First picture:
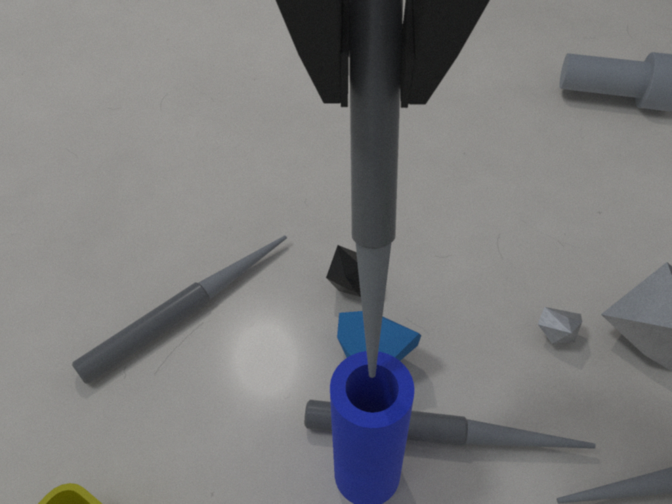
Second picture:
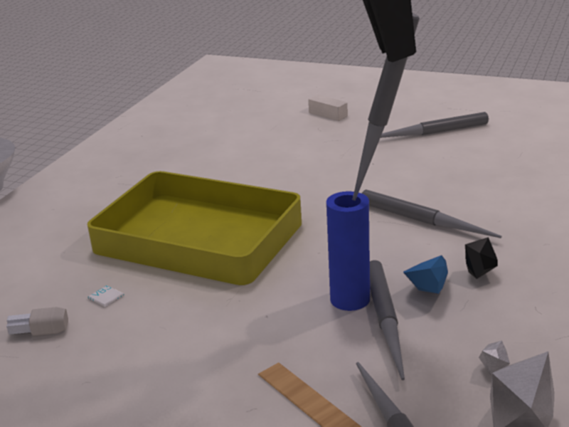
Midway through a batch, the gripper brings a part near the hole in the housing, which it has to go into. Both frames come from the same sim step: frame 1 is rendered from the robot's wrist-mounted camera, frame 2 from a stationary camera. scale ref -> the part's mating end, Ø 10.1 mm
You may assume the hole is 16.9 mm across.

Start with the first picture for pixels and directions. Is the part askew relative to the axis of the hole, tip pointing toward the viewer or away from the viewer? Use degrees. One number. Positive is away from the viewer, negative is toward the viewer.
-17

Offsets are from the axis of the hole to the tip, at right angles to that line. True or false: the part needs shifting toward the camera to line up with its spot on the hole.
True

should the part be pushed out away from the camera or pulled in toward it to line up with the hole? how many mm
pulled in toward the camera, 4.1 mm

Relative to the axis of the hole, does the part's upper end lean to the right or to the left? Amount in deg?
Left, 2 degrees

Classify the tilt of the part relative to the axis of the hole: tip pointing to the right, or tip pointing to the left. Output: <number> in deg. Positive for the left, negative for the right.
-2

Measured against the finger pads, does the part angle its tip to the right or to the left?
Right
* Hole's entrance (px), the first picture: [372, 387]
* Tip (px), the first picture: [372, 375]
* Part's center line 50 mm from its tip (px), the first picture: [373, 243]
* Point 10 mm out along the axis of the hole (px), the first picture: [372, 372]
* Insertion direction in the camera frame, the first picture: [0.02, 0.64, 0.77]
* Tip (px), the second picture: [354, 199]
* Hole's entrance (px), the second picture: [347, 201]
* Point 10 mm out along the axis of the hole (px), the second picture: [347, 186]
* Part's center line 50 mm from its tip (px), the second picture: [376, 125]
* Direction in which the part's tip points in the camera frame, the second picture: [-0.23, 0.88, 0.42]
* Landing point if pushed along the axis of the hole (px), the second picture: [354, 200]
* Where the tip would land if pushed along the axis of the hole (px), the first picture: [372, 375]
